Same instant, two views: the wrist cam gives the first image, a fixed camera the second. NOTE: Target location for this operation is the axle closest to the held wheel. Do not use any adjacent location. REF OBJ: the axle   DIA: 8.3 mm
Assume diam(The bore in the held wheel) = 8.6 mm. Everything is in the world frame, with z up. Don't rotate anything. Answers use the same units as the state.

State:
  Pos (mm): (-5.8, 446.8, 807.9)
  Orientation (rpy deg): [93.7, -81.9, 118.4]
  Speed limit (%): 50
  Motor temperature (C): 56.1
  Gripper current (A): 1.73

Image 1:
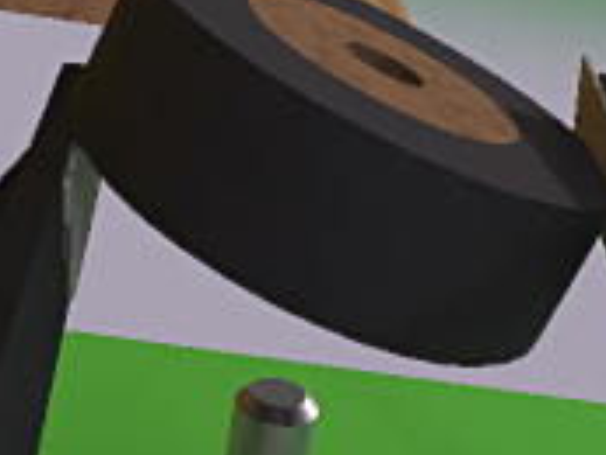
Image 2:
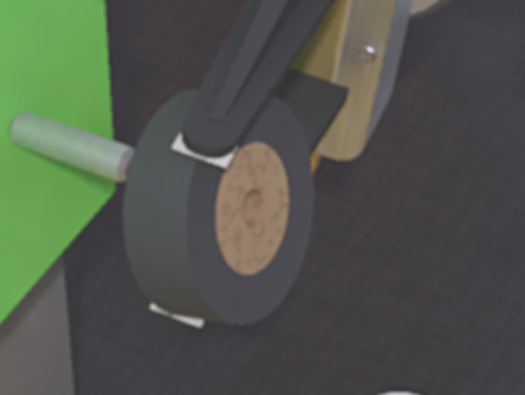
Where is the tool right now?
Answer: (-5.8, 446.8, 807.9)
